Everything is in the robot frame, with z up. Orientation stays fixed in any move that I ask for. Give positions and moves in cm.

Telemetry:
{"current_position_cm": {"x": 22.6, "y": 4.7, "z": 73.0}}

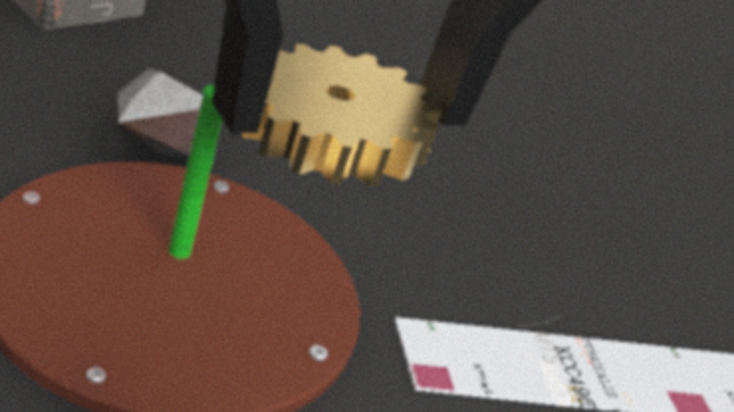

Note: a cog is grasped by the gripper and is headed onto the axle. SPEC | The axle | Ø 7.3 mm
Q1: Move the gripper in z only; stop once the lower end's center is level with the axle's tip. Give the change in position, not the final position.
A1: {"x": 0.0, "y": 0.0, "z": -0.9}
